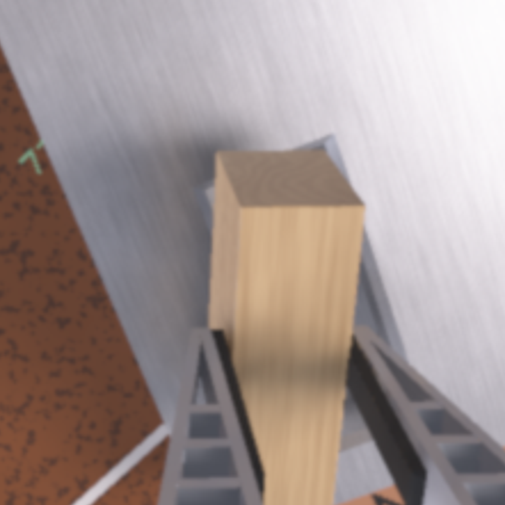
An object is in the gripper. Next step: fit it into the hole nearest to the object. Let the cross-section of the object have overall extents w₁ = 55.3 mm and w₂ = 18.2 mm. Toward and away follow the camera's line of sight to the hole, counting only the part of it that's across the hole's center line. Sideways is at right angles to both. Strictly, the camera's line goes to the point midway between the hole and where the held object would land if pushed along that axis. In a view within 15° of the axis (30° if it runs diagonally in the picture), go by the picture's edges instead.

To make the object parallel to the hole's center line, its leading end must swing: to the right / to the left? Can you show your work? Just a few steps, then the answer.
Leading end at (260, 297)
20 mm back along its center line: (281, 353)
If it were straight, that would be at (283, 346)
The difference has a component of 4.0 px to the left
At about 6.27 px/mm, that's 4.0 / 6.27 = 0.6 mm
Its tail end leans asin(0.6 / 20) = 2° that way, so its leading end points to the right
=> Left
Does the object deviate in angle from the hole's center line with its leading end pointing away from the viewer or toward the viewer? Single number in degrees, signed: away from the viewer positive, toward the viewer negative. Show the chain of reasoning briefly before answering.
If it were straight, the object would be seen about 26° from end-on
It's seen about 28° from end-on
Its tail end leans 28 - 26 = 2° away from the viewer, so its leading end points toward the viewer
=> -2
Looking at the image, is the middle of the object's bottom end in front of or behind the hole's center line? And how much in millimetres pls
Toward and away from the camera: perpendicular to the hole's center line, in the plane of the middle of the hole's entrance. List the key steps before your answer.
Leading end at (260, 297), hole at (316, 310)
Gap along the axis ≈ 11.4 mm
Pushed straight in, it lands at (249, 273)
Its miss has a component of 62.1 px toward the viewer
Scale that way ≈ 4.74 px/mm
Offset = 62.1 / 4.74 = 13.1 mm
=> In front, 13.1 mm
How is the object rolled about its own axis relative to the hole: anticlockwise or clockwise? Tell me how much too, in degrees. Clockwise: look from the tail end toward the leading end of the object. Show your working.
Across its leading end, its midline runs from (209, 298) to (311, 296)
Matched to the hole, that would run from (212, 314) to (309, 279)
So it's rolled about 22° clockwise
=> Clockwise, 22 deg
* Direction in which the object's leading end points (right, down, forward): [-0.03, -0.39, 0.92]
